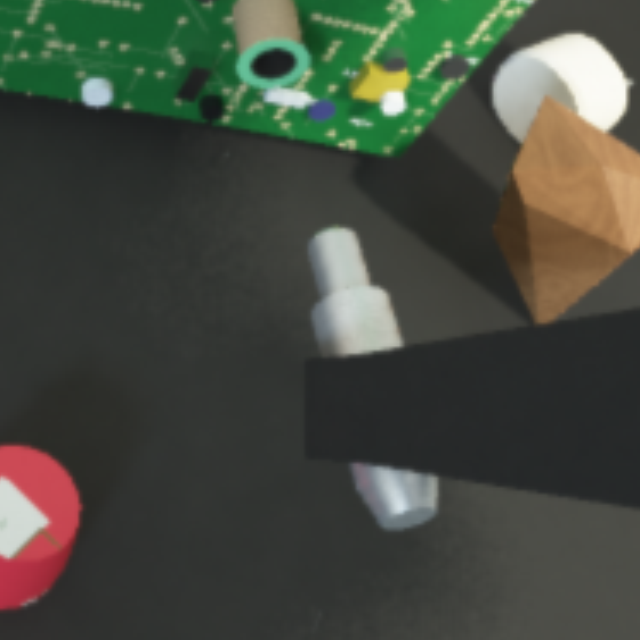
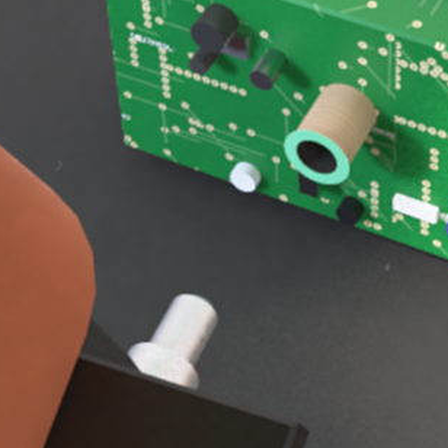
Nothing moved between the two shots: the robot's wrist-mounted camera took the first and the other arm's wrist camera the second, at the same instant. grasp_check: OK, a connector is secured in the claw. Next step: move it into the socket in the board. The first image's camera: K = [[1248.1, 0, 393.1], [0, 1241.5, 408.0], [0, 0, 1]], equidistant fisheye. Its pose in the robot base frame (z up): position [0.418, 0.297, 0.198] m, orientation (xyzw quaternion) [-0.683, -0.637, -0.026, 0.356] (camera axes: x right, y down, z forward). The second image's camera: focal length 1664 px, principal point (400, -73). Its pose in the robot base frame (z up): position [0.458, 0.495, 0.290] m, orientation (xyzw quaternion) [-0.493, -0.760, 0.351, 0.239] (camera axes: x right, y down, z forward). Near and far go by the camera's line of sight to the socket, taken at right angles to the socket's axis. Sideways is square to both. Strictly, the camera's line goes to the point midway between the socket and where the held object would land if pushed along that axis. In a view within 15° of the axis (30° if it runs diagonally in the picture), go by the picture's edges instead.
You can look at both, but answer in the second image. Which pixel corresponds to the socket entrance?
(316, 157)
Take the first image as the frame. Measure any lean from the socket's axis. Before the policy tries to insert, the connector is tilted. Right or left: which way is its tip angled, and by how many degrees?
Left, 4 degrees
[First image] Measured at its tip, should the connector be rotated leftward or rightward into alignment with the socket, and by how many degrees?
Rightward, 4°
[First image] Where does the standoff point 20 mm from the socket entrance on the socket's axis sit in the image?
(287, 143)
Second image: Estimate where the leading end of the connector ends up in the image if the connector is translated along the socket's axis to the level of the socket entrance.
(314, 128)
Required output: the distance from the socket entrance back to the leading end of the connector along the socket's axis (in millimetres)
47 mm
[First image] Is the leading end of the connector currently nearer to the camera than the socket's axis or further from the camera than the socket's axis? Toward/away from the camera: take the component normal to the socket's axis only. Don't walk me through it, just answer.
Nearer
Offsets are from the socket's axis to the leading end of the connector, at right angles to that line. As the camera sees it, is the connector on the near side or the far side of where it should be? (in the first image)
the near side
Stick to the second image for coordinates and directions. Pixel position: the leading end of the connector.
(198, 306)
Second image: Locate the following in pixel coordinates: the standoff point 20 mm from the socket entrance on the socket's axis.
(270, 228)
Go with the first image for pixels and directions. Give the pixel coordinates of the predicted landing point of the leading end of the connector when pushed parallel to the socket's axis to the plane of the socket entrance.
(290, 36)
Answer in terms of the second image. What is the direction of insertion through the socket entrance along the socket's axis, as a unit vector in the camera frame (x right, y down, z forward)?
[0.40, -0.58, 0.71]
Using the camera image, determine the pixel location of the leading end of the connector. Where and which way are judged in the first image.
(330, 237)
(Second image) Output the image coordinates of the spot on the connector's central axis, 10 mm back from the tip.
(173, 350)
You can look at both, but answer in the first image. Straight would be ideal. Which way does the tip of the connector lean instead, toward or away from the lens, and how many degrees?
Toward the lens, 2°
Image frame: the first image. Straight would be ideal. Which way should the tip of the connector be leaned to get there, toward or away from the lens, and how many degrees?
Away from the lens, 2°
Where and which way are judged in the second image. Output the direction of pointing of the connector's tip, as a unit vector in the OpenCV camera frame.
[0.33, -0.59, 0.73]
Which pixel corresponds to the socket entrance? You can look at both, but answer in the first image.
(273, 63)
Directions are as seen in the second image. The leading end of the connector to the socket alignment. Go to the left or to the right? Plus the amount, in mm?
Right, 3 mm
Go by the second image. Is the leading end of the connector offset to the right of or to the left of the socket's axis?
Left
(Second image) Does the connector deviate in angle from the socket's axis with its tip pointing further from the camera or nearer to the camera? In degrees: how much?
Further, 2°
